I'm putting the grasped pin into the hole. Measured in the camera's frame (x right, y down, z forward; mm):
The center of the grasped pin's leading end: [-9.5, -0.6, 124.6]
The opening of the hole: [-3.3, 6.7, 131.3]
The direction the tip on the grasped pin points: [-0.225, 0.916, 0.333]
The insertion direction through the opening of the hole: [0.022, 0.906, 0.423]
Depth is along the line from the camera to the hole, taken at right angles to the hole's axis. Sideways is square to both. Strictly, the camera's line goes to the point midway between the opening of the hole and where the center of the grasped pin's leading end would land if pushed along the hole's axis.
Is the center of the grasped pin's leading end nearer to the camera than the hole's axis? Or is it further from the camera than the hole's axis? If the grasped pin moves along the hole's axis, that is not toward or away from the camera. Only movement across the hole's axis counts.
nearer
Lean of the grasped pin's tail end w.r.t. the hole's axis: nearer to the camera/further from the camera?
further
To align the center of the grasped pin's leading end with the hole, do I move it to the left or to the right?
right
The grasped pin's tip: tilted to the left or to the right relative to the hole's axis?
left
